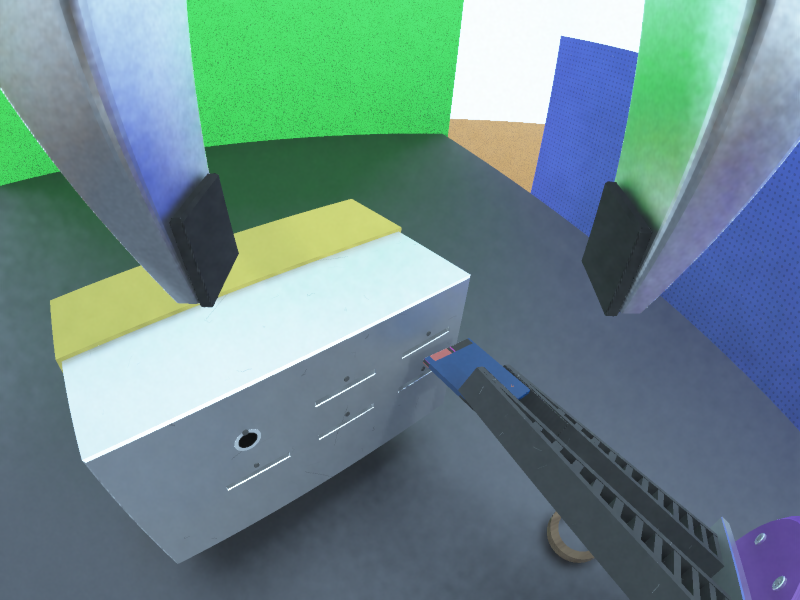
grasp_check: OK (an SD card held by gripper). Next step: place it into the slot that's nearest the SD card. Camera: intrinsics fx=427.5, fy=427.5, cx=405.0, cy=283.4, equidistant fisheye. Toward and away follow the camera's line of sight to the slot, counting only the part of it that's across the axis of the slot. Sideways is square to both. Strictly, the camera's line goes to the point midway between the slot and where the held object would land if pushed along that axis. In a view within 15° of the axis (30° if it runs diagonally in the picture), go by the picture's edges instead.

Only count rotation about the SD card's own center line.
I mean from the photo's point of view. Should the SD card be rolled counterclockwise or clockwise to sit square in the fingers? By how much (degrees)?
clockwise, 26 degrees
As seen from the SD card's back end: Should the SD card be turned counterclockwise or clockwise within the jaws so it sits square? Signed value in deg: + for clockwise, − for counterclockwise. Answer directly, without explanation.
26
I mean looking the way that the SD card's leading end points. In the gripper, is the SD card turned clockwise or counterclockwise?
counterclockwise
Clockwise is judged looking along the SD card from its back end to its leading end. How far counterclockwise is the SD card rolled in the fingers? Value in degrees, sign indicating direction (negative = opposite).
26
